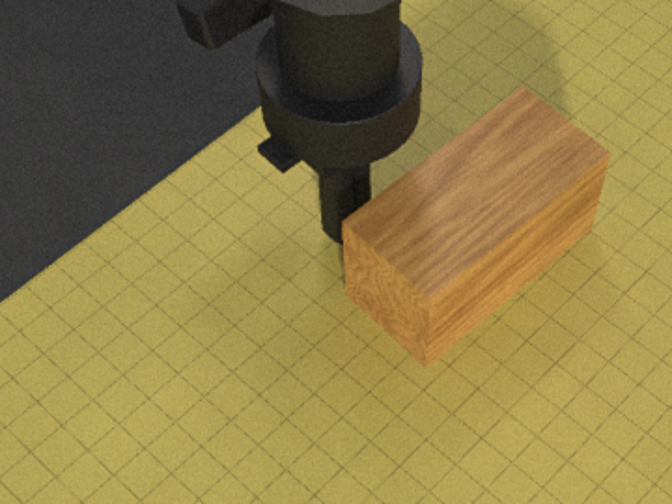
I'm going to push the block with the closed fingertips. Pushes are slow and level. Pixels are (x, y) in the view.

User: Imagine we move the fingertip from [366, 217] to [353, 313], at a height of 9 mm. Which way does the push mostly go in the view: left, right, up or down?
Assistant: down

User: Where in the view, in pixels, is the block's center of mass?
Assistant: [475, 225]

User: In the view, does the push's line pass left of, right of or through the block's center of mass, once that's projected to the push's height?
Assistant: Left of it

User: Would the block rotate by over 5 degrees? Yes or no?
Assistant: Yes
